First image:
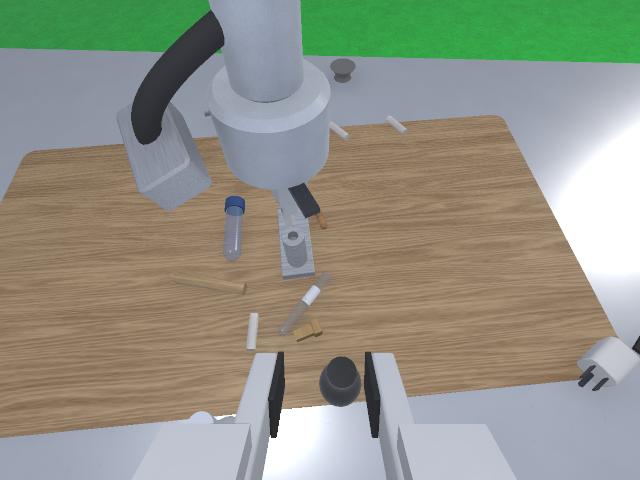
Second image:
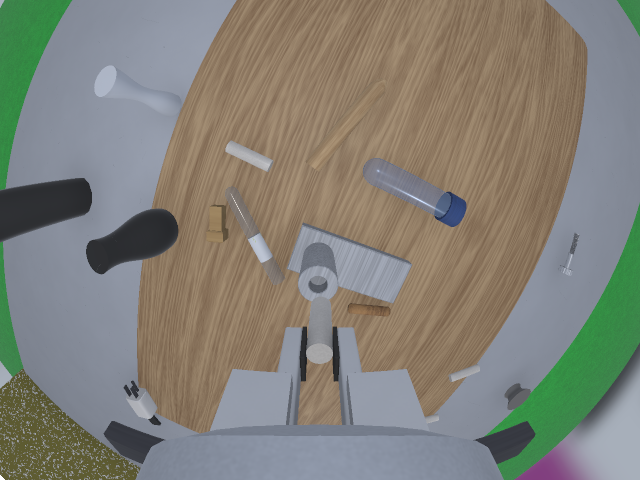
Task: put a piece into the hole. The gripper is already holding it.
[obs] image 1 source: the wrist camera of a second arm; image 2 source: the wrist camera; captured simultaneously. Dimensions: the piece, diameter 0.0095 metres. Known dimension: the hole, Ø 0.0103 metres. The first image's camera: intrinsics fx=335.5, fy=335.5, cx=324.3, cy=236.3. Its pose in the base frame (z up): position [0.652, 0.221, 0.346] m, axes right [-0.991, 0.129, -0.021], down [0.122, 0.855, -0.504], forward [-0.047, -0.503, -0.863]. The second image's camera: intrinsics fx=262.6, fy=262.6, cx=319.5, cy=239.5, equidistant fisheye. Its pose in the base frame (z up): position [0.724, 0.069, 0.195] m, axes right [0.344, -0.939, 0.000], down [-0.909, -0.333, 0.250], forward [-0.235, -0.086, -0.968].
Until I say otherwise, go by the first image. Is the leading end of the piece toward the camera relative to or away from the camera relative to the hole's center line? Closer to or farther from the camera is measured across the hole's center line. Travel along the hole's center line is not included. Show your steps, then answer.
The first image: tip at [288, 221], hole at [292, 235]
The second image: tip at [320, 305], hole at [318, 285]
Let g be the gap along the axis, d the offset away from the first image's camera, and s the offset to the right in the first image
s ≈ -0.9 mm
In the first image it looks 13.9 mm out along the axis: 0.52 g + 0.86 d = 13.9
In the second image it looks 1.5 mm across the axis (right is positive): 0.97 d - 0.24 s = 1.5
Solving: g = 24.5 mm, d = 1.3 mm
=> Away

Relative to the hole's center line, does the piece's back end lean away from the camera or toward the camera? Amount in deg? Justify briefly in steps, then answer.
If it were straight, the piece would be seen about 34° from end-on
It's seen about 33° from end-on
Its back end leans 34 - 33 = 1° toward the camera, so its tip points away from the camera
=> Toward, 1°

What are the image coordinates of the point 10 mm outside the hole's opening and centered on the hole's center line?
[291, 230]

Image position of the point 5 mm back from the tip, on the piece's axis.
[288, 218]

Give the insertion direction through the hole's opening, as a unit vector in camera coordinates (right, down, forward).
[0.02, 0.50, 0.86]

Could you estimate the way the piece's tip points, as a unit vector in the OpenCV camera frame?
[0.01, 0.49, 0.87]

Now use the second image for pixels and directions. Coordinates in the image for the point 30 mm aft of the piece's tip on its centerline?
[319, 344]

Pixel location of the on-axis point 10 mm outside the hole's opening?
[318, 292]

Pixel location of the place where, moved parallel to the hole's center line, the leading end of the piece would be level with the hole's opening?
[320, 284]

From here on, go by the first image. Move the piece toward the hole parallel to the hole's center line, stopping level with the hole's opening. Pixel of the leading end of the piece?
[291, 234]
